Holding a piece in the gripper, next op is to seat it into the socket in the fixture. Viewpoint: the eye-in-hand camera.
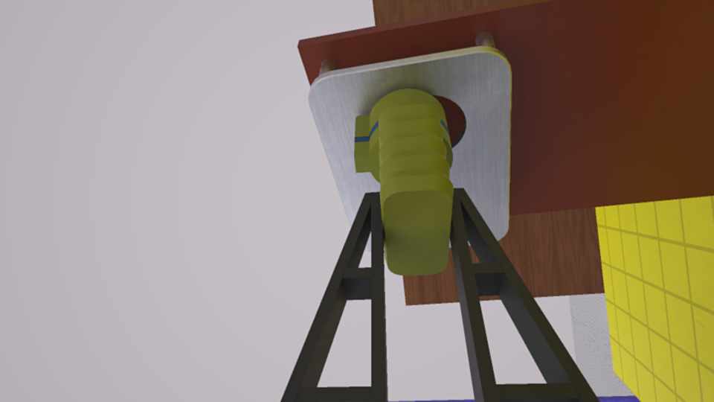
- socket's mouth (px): (427, 127)
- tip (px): (406, 120)
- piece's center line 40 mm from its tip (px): (415, 215)
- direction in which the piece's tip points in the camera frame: [0.02, -0.71, 0.71]
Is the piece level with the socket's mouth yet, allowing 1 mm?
yes
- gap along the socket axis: 1 mm
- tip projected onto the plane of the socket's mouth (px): (406, 119)
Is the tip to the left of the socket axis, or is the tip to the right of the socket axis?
left
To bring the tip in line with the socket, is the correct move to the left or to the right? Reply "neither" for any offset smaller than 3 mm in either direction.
right
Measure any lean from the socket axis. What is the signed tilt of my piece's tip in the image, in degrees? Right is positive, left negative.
-2°
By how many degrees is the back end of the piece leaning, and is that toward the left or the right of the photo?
2°, toward the right.
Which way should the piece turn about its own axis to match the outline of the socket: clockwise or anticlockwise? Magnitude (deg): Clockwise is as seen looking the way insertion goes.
anticlockwise, 7°
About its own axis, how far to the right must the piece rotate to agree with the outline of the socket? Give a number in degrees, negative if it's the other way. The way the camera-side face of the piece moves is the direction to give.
-7
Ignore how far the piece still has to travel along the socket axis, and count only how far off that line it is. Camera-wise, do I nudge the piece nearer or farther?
farther
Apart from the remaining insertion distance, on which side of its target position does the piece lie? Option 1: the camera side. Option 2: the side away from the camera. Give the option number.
1
